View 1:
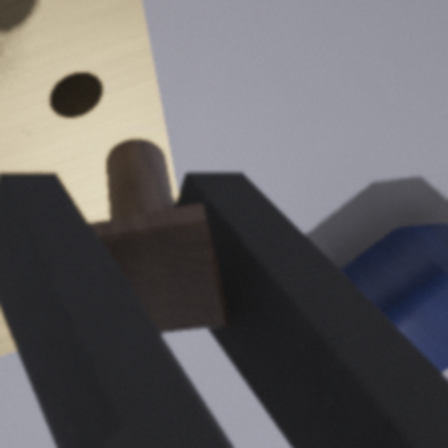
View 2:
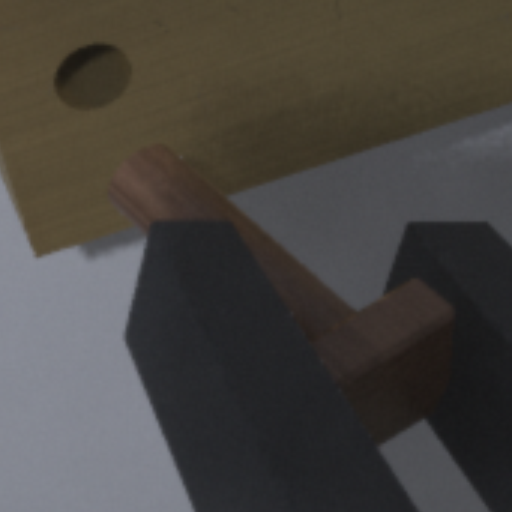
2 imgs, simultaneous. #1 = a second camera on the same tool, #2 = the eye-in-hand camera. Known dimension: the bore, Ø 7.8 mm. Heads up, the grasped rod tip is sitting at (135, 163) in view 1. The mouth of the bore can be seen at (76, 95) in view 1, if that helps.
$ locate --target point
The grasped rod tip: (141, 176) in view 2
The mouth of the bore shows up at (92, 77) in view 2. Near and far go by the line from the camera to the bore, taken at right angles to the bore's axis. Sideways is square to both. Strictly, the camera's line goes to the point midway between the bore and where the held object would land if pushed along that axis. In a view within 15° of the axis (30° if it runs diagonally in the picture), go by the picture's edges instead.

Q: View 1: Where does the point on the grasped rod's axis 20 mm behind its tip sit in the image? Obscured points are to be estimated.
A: (145, 237)

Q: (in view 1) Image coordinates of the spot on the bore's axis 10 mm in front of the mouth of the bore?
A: (104, 130)

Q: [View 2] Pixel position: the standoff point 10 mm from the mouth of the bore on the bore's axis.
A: (121, 128)

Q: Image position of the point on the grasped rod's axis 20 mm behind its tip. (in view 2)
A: (293, 315)

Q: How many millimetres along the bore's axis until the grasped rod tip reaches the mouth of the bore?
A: 18.5 mm

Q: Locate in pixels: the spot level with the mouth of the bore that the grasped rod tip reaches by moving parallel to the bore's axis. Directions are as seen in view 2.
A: (86, 77)

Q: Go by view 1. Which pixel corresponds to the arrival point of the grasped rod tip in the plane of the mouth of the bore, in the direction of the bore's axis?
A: (80, 94)

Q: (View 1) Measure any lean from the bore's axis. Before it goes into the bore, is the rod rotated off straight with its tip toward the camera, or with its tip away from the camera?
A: It's rotated with its tip away from the camera.

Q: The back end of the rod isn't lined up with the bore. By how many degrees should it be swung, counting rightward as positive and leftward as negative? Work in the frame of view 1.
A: +12°

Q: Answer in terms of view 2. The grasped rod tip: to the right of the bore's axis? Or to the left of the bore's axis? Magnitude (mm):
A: 0.6 mm left
